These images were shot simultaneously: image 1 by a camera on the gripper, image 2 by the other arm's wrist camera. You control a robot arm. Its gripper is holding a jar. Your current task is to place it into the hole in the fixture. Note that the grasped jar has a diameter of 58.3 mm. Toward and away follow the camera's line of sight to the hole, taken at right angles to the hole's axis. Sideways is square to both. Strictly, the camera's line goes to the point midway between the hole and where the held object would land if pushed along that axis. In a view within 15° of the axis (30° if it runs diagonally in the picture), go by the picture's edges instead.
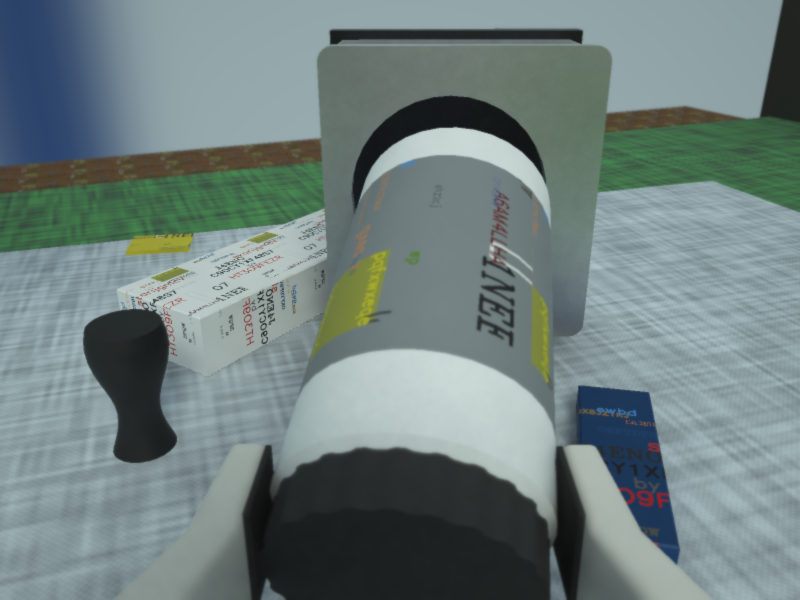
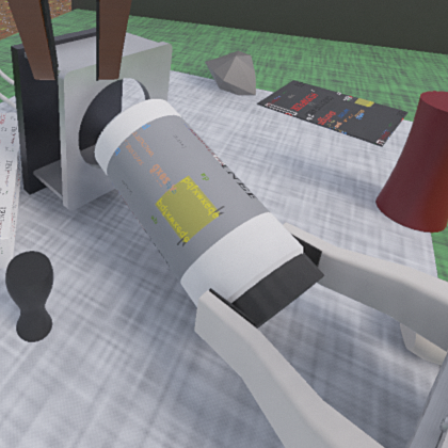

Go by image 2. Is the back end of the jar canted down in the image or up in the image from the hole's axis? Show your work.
Leading end at [132, 132]
50 mm back along its center line: [181, 192]
If it were straight, that would be at [195, 167]
The difference has a component of 29.3 px down in the image
At about 1.79 px/mm, that's 29.3 / 1.79 = 16.4 mm
Its back end leans asin(16.4 / 50) = 19° that way, so its leading end points up in the image
Answer: down
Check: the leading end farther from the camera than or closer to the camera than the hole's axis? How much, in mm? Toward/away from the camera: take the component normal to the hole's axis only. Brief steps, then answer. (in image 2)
Image 2: leading end at [132, 132], hole at [117, 124]
Image 1: leading end at [455, 207], hole at [448, 195]
Let g be the gap along the axis, d the offset away from image 2's camera, and s the offset downward in image 2
s ≈ -0.9 mm
In image 2 it looks 11.0 mm out along the axis: 0.77 g + 0.64 d = 11.0
In image 1 it looks 1.4 mm across the axis (right is positive): 0.66 d - 0.75 s = 1.4
Solving: g = 13.4 mm, d = 1.1 mm
Answer: farther, 1.1 mm
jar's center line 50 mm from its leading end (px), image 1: [439, 319]
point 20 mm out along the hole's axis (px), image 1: [451, 214]
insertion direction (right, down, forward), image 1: [0.01, -0.41, 0.91]
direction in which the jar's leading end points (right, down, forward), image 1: [0.13, -0.68, 0.72]
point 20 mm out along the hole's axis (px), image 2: [138, 137]
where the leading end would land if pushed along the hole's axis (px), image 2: [118, 124]
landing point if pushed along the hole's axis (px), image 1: [453, 195]
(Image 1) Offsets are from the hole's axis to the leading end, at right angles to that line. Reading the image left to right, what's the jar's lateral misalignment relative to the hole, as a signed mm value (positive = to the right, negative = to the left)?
+1.4 mm
